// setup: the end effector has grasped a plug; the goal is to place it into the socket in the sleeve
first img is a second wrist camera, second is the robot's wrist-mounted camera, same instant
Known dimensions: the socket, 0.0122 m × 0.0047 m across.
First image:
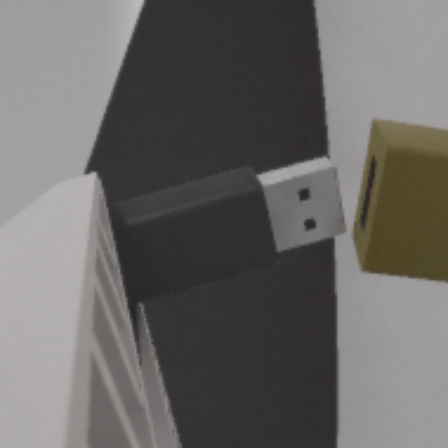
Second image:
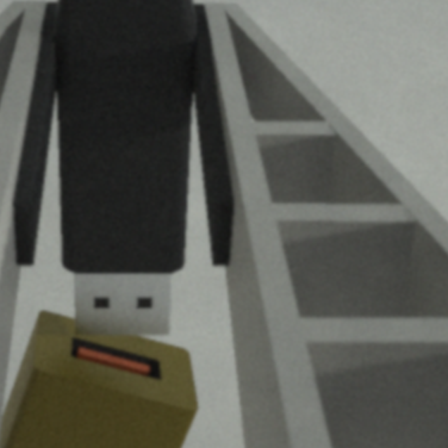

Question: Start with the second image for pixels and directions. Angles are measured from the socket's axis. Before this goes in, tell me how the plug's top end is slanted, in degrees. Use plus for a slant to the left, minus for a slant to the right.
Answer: +15°

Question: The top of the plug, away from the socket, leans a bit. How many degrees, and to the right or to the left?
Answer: 15° to the left

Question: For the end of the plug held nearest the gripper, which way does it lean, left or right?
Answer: left

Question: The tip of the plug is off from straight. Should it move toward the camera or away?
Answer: toward

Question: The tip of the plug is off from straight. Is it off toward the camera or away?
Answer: away

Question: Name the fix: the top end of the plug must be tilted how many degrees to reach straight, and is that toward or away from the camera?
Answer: 16 degrees away from the camera

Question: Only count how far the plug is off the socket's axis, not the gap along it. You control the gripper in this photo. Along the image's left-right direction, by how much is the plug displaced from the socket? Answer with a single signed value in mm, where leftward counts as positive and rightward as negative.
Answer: +0.8 mm
